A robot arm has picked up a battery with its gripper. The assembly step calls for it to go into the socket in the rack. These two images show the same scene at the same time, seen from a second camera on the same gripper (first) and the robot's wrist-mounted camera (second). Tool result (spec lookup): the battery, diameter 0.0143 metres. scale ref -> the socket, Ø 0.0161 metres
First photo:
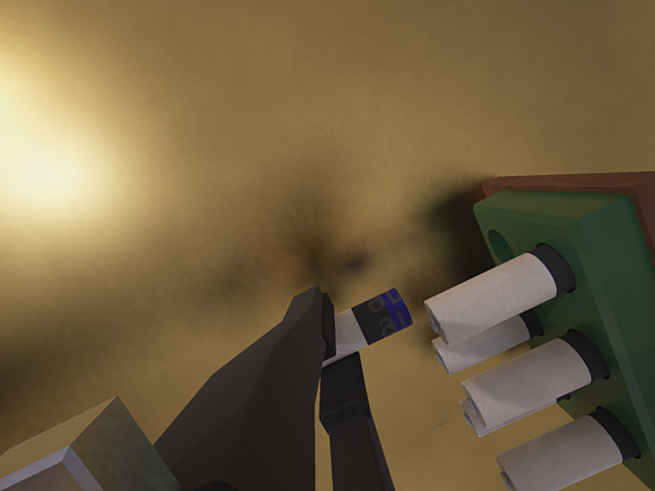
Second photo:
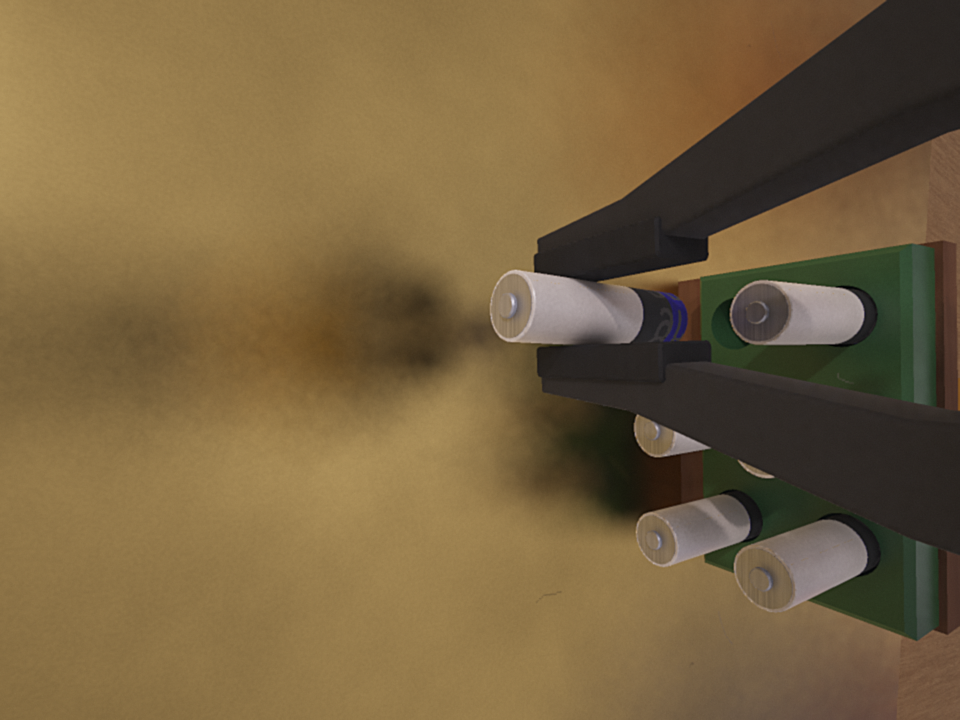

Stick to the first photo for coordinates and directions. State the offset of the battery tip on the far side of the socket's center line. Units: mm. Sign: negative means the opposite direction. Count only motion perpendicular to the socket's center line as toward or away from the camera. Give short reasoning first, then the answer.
The first photo: leading end at (403, 305), socket at (501, 248)
The second photo: leading end at (663, 320), socket at (734, 323)
Let g be the gap along the axis, d the offset away from the first photo's camera, and s the offset downward in the first photo
s ≈ 3.4 mm
In the first photo it looks 37.1 mm out along the axis: 0.94 g + 0.35 d = 37.1
In the second photo it looks 16.4 mm out along the axis: 0.54 g + 0.74 d - 0.39 s = 16.4
Solving: g = 41.9 mm, d = -6.7 mm
Answer: -6.7
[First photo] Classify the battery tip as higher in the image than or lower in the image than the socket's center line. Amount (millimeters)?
Lower, 3.4 mm
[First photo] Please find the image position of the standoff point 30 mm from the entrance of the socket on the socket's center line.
(427, 283)
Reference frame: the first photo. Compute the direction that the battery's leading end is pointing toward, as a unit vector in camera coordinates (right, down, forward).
[0.91, -0.42, 0.03]
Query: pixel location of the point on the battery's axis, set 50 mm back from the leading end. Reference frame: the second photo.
(510, 305)
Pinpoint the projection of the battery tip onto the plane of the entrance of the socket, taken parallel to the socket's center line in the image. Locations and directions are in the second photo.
(758, 323)
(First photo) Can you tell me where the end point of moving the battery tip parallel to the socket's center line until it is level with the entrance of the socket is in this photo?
(512, 253)
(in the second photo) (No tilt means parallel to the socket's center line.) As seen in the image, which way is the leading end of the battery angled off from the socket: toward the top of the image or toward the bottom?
bottom
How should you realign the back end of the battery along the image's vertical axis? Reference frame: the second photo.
Tilt it down
